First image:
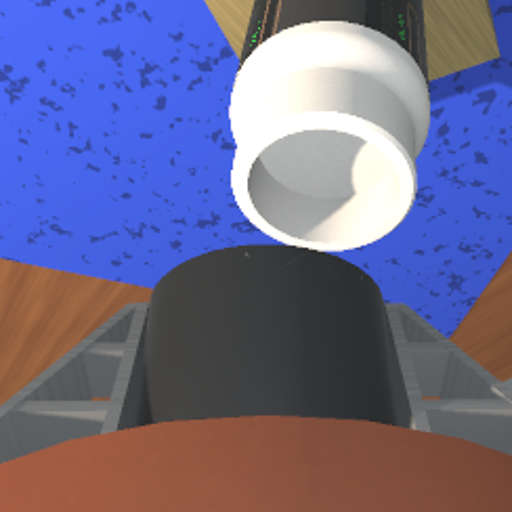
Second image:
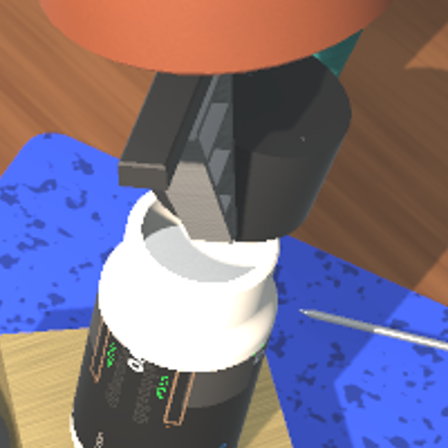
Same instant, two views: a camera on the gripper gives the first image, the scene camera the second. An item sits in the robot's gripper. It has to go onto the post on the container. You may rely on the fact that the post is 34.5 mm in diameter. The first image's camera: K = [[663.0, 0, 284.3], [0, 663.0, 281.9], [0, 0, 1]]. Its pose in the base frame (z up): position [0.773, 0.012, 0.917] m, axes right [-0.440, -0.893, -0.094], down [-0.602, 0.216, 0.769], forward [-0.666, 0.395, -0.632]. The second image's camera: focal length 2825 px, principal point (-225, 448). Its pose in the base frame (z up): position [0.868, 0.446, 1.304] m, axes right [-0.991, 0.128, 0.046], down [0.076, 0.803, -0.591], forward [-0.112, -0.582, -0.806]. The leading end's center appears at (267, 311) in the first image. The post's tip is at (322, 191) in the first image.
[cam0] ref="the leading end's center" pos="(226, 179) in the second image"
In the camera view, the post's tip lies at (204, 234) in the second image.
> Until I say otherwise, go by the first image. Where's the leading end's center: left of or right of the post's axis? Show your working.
Leading end at (267, 311), post at (322, 191)
Gap along the axis ≈ 27.2 mm
Pushed straight on, it lands at (283, 197)
Its miss has a component of 38.7 px left
Scale that way ≈ 5.32 px/mm
Offset = 38.7 / 5.32 = 7.3 mm
So: left
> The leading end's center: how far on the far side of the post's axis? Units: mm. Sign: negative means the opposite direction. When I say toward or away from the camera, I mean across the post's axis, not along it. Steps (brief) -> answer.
The first image: leading end at (267, 311), post at (322, 191)
The second image: leading end at (226, 179), post at (204, 234)
Let g be the gap along the axis, d the offset away from the first image's camera, and s the offset to the right in the first image
s ≈ -7.3 mm
In the first image it looks 20.2 mm out along the axis: 0.68 g + 0.73 d + 0.03 s = 20.2
In the second image it looks 1.8 mm across the axis (right is positive): 0.99 d + 0.11 s = 1.8
Solving: g = 27.2 mm, d = 2.6 mm
So: +2.6
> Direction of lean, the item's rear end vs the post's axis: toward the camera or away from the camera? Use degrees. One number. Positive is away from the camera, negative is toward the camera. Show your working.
If it were straight, the item would be seen about 53° from end-on
It's seen about 59° from end-on
Its rear end leans 59 - 53 = 6° away from the camera, so its leading end points toward the camera
So: +6
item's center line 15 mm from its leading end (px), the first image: (267, 397)
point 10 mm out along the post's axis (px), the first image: (319, 229)
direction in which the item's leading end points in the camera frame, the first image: [-0.01, -0.84, 0.55]
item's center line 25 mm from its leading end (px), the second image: (263, 95)
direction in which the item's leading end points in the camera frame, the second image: [-0.18, 0.63, 0.75]
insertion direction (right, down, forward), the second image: [-0.05, 0.59, 0.81]
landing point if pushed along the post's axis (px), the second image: (205, 260)
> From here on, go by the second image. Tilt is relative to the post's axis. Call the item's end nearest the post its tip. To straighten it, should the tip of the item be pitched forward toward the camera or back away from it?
The tip should be pitched back away from the camera.
